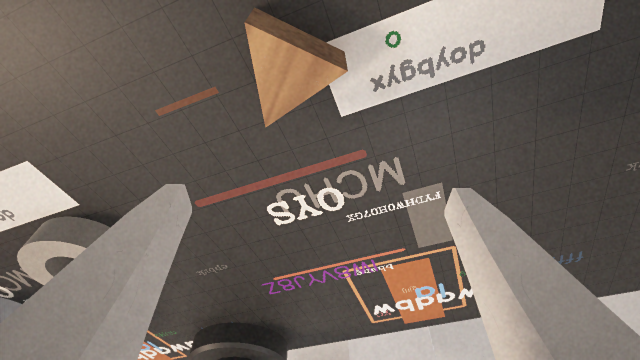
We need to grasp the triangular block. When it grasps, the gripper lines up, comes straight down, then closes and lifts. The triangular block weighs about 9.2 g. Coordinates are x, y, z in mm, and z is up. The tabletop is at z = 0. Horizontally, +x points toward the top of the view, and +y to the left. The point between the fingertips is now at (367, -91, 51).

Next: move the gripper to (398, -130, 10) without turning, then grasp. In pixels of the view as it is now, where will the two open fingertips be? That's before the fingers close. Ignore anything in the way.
(295, 73) and (532, 77)

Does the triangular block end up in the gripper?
No.

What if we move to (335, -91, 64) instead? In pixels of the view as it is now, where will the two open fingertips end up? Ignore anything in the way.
(199, 275) and (438, 278)

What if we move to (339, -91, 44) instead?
(209, 232) and (428, 234)

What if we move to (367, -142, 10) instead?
(324, 137) and (530, 140)

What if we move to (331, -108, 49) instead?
(247, 253) and (463, 255)

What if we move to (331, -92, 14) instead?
(229, 198) and (411, 201)

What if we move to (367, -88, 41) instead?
(186, 180) and (432, 183)

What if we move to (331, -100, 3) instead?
(247, 185) and (422, 188)

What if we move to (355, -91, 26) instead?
(211, 178) and (425, 181)
